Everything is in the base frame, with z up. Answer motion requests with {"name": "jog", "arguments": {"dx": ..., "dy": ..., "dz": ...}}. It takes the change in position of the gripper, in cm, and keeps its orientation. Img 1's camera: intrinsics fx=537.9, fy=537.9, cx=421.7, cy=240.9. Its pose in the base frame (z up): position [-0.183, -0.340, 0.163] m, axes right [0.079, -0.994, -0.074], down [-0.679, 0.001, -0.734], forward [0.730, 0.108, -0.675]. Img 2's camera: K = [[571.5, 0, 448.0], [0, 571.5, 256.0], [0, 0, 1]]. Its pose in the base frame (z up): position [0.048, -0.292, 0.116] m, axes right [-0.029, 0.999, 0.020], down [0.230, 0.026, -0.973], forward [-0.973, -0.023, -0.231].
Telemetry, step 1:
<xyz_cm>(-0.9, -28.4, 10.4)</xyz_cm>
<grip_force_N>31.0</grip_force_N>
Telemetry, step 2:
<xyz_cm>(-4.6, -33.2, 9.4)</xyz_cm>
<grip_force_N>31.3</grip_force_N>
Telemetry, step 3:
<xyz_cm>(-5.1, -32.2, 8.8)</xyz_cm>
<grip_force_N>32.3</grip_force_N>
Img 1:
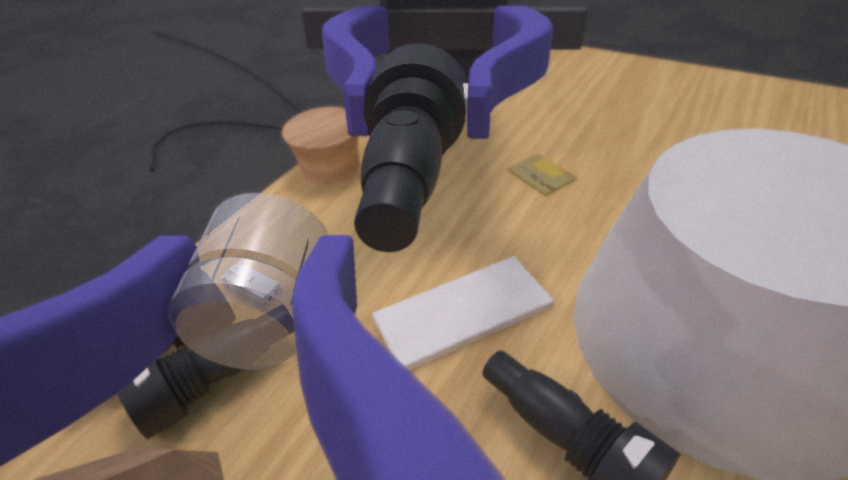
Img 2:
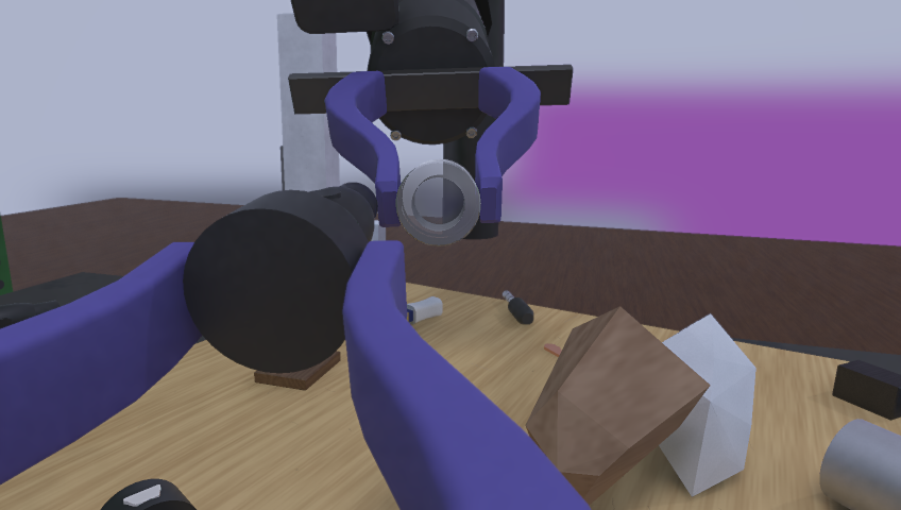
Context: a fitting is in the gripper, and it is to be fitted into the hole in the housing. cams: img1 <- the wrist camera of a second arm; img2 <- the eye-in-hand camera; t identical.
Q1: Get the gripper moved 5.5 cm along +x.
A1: {"name": "jog", "arguments": {"dx": 5.5, "dy": 0.0, "dz": 0.0}}
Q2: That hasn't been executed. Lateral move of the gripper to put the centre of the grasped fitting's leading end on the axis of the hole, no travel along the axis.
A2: {"name": "jog", "arguments": {"dx": -0.1, "dy": 2.2, "dz": 0.0}}
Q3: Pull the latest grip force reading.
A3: 32.3 N
